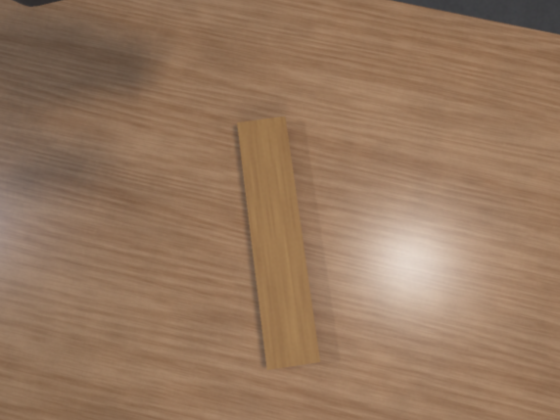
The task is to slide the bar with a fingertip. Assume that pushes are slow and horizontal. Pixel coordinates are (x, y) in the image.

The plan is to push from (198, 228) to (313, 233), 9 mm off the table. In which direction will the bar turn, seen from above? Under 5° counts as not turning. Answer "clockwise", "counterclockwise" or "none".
clockwise
